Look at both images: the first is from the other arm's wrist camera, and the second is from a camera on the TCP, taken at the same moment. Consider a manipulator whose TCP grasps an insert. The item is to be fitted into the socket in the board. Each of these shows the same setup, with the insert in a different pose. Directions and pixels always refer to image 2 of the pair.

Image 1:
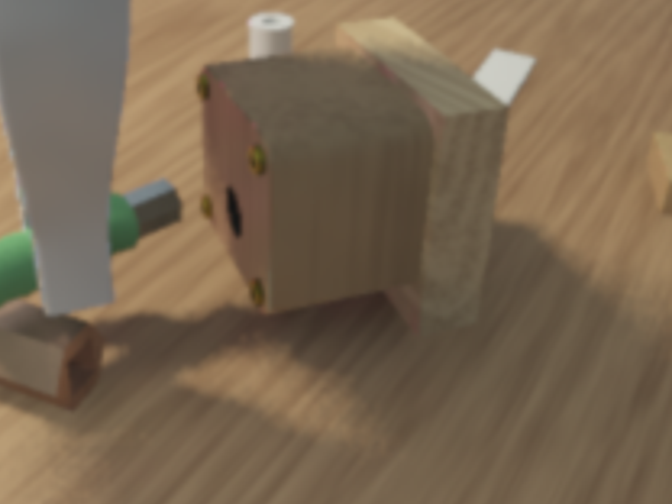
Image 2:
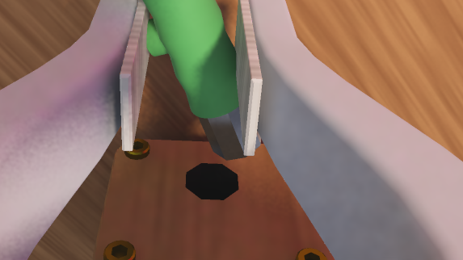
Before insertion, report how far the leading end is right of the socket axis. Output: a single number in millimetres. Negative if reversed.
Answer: +5.3
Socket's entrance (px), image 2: (212, 180)
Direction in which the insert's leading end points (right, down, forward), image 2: [0.35, 0.83, 0.44]

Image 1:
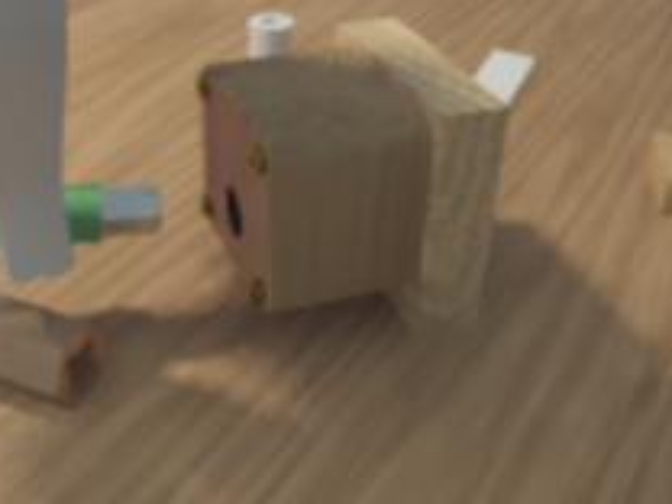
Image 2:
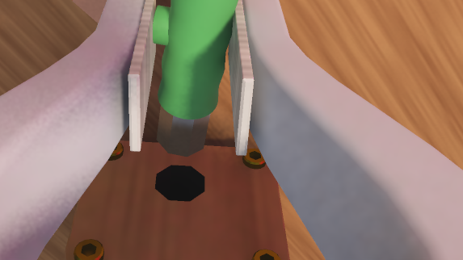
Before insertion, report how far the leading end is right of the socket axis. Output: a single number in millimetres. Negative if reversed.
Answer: -0.4
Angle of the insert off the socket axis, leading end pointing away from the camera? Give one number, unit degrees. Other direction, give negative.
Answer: +6
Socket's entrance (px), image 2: (180, 182)
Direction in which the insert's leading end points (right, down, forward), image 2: [-0.12, 0.80, 0.59]

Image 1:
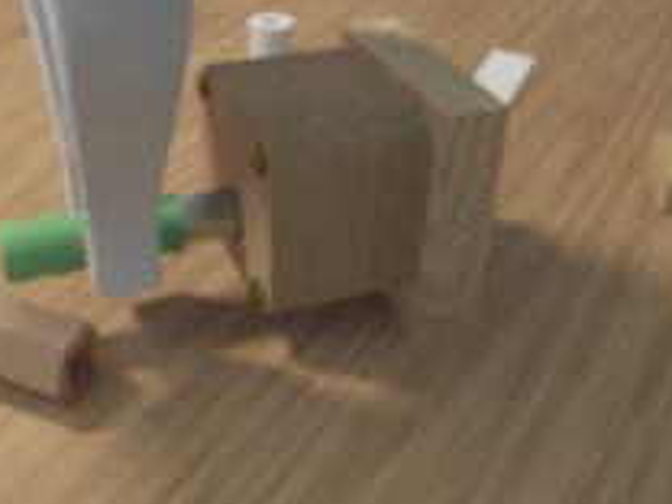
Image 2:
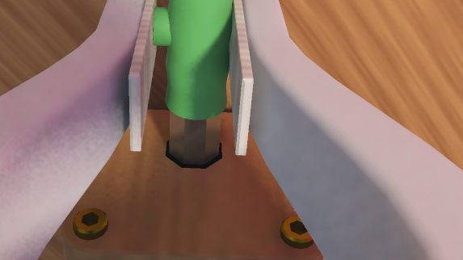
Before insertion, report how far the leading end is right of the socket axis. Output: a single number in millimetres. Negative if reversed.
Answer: 0.0
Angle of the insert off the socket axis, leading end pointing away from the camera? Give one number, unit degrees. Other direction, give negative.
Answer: 0
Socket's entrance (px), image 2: (193, 149)
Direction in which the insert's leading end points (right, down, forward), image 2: [-0.03, 0.88, 0.47]

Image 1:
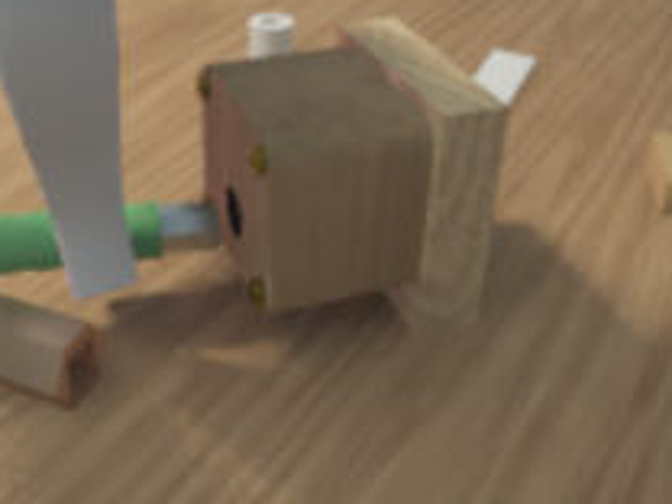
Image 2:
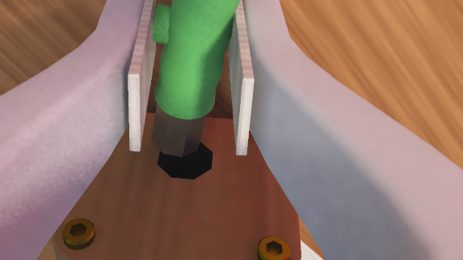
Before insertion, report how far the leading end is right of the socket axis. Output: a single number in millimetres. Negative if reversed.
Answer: -2.3
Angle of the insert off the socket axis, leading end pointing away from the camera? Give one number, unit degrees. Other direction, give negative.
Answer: +2
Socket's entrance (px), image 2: (185, 158)
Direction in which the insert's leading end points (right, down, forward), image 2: [-0.16, 0.80, 0.57]

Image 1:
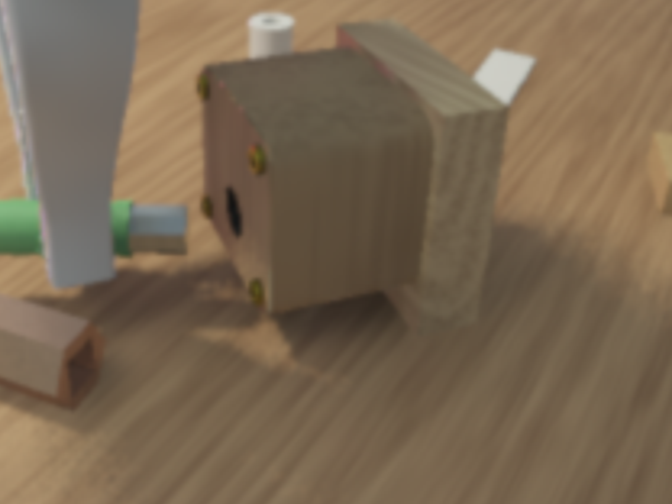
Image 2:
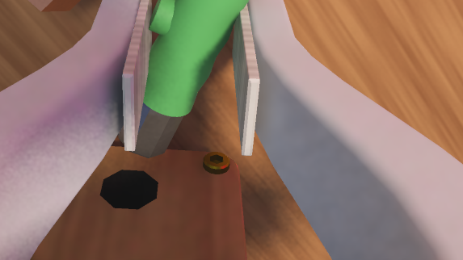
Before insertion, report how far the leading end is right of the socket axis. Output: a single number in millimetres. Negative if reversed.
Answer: +2.5
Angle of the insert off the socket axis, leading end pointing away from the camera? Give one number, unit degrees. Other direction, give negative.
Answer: +3
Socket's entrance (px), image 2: (129, 188)
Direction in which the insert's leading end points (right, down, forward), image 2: [-0.40, 0.81, 0.44]
